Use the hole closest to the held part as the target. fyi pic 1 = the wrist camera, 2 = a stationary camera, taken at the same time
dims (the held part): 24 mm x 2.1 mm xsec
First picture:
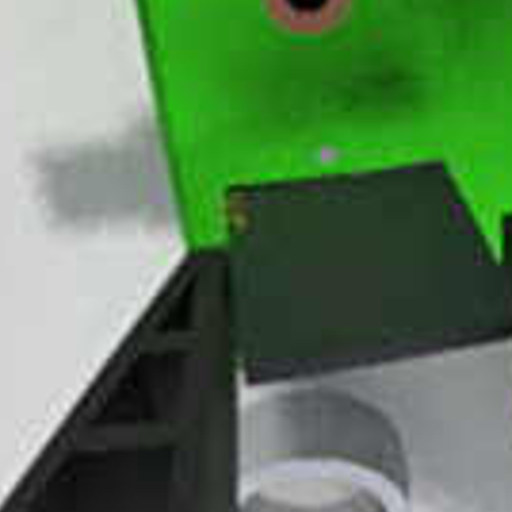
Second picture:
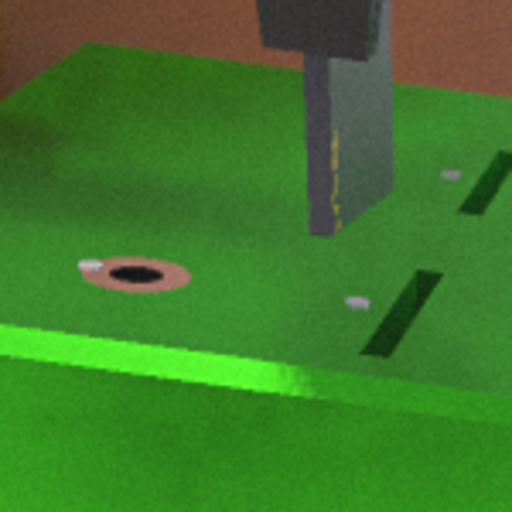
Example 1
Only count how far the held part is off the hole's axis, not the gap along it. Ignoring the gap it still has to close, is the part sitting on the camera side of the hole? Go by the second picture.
No

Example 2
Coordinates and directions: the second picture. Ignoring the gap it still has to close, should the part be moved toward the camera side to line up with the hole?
Yes

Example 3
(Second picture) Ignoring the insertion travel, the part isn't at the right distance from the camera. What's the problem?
It's too far from the camera.

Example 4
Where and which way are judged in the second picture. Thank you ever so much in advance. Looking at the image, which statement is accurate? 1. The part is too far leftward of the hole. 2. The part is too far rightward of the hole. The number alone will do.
1

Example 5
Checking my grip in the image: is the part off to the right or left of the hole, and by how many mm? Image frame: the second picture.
Left, 4.7 mm

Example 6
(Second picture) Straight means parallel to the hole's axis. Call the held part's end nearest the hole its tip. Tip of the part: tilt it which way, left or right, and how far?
4.2° to the left

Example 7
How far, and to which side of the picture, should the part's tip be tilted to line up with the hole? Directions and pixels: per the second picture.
4.2° to the left

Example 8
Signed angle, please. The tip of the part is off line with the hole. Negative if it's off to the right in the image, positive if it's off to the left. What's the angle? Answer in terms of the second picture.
-4.2°

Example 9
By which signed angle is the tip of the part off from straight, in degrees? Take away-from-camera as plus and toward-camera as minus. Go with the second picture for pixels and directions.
-7.1°
